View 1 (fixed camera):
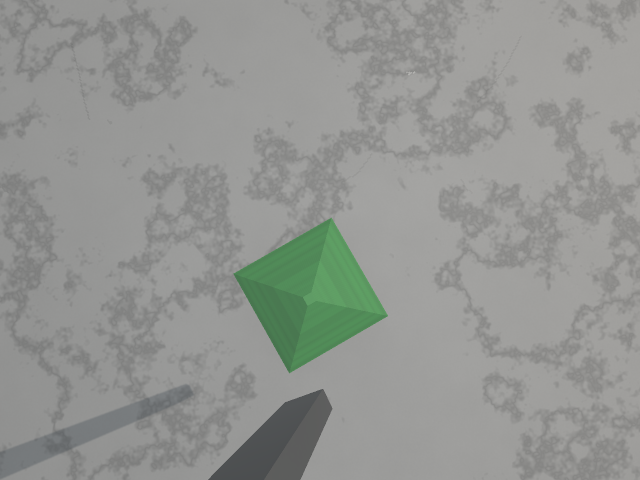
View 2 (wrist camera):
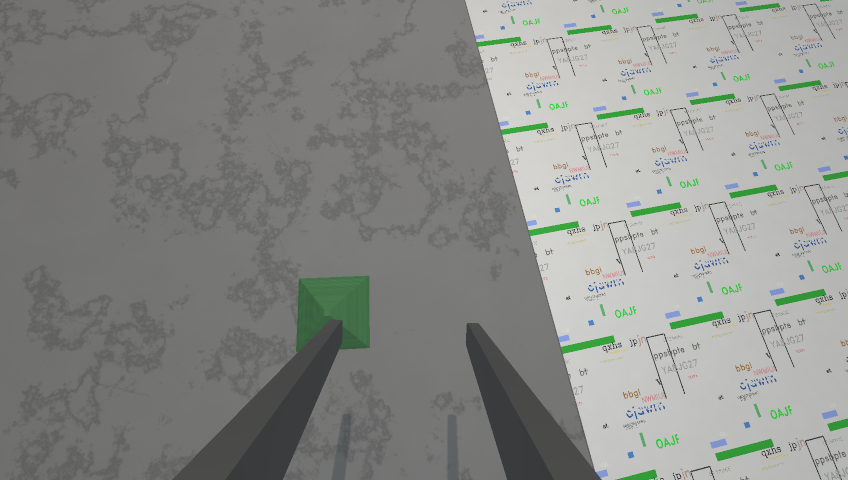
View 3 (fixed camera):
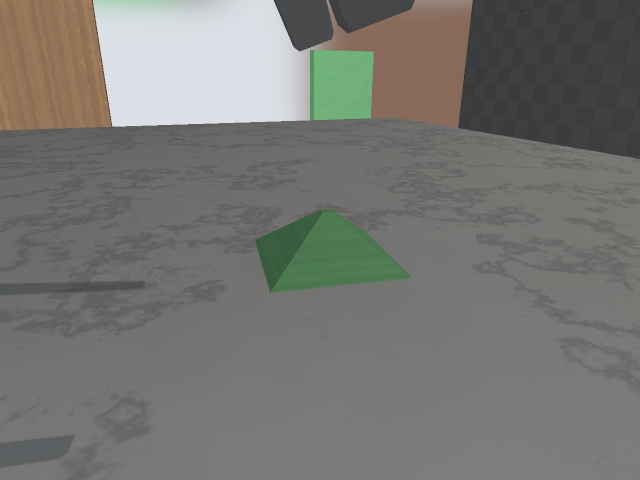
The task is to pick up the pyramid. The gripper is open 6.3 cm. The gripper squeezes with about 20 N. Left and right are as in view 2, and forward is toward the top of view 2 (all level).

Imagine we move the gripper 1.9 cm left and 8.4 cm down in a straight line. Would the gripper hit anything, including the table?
Yes
